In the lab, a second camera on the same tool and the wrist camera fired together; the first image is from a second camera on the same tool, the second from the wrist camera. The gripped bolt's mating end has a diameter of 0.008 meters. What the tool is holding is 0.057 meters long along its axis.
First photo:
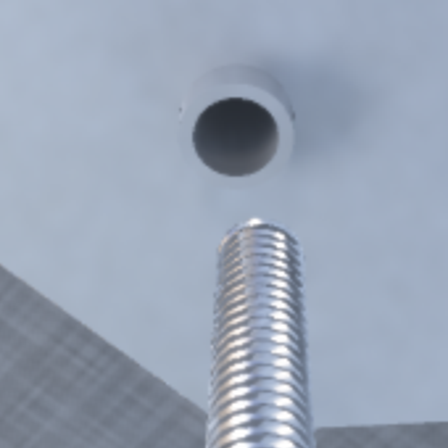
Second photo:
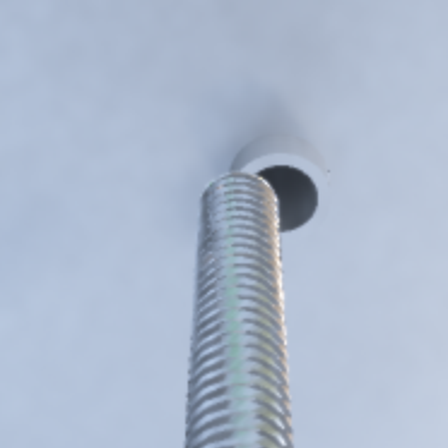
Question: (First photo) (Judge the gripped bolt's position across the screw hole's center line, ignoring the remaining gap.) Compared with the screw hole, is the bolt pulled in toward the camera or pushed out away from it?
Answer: Pushed out
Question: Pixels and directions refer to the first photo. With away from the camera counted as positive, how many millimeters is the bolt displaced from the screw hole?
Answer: 6.5 mm
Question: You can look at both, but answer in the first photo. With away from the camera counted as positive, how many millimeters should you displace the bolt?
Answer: -6.5 mm
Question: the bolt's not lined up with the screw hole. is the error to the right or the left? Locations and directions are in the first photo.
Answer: to the right
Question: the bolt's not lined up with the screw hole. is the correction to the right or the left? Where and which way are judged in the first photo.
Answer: to the left
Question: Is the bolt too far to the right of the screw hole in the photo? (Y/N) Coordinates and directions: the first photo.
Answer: Y
